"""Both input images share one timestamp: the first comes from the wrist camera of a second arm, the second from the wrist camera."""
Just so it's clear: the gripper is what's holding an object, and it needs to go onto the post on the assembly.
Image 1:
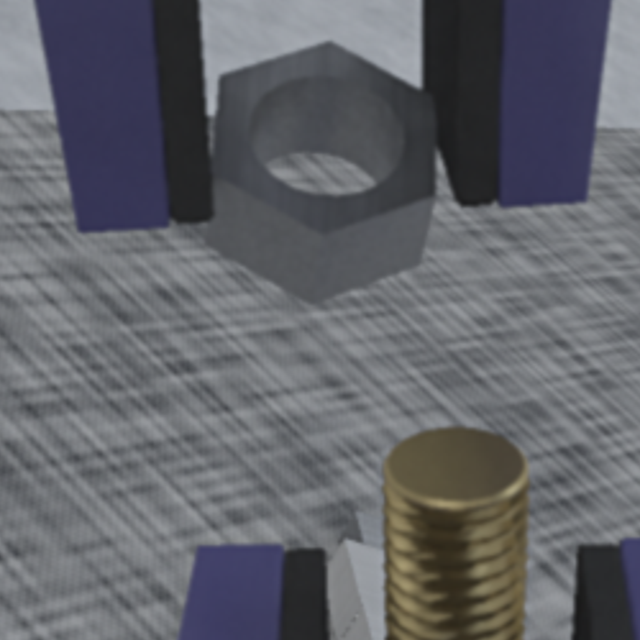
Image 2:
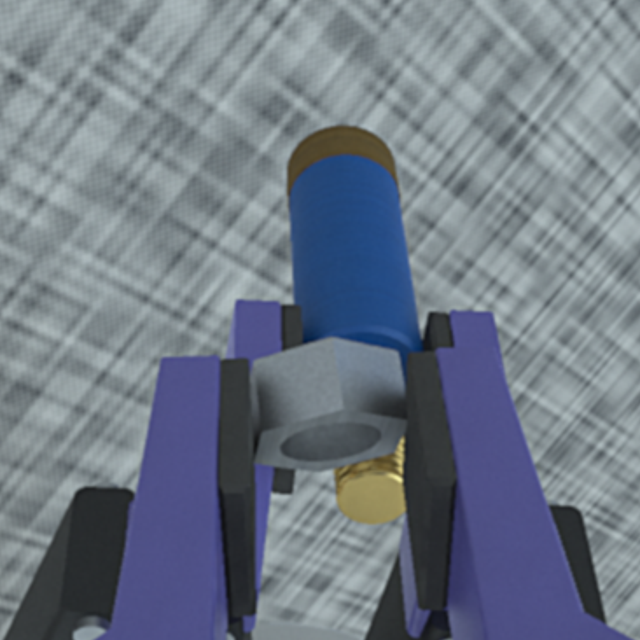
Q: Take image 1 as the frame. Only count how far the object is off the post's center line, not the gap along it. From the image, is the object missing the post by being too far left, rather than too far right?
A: Yes
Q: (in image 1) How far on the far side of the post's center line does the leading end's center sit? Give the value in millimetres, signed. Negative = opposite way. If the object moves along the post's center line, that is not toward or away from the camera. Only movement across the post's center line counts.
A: +20.9
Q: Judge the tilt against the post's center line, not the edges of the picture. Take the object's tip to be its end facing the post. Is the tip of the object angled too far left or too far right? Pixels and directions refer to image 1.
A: Too far left
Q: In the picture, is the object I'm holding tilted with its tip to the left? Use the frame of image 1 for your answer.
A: Yes
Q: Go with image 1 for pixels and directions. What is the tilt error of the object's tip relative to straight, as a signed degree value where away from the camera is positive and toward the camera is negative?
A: +24°
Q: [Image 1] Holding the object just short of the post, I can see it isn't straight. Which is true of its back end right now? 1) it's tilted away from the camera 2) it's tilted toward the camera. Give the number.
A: 2
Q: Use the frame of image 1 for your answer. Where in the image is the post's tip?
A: [456, 463]
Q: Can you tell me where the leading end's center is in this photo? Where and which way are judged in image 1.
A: [314, 209]
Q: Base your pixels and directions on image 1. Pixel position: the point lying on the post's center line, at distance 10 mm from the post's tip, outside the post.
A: [457, 296]
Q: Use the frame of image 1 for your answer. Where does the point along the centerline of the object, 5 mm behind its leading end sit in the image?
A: [323, 155]
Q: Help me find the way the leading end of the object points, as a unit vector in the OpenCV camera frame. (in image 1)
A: [-0.14, 0.52, 0.84]
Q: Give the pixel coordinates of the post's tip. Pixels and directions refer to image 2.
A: [374, 500]
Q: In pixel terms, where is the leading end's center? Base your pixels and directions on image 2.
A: [320, 371]
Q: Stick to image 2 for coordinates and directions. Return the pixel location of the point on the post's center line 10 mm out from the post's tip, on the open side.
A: [382, 575]
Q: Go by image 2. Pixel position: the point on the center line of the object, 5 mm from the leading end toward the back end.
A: [328, 423]
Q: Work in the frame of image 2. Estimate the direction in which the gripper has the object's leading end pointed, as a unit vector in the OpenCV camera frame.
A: [-0.13, -0.89, 0.44]
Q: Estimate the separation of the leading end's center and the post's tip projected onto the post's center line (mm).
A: 4.7
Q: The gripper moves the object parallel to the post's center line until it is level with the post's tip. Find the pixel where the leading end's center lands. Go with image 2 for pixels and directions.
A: [318, 338]
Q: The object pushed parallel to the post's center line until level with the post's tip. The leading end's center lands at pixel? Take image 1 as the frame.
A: [317, 278]
